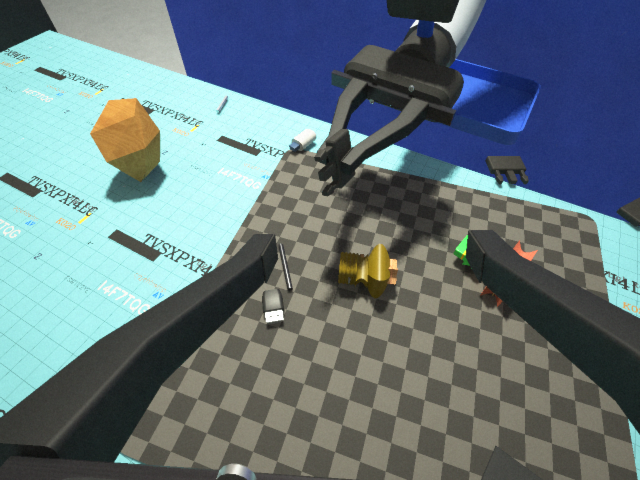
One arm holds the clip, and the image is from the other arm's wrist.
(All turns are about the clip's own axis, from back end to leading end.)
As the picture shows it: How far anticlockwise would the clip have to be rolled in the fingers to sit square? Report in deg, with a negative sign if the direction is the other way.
-18
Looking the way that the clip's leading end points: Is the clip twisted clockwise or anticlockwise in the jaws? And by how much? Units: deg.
clockwise, 18°
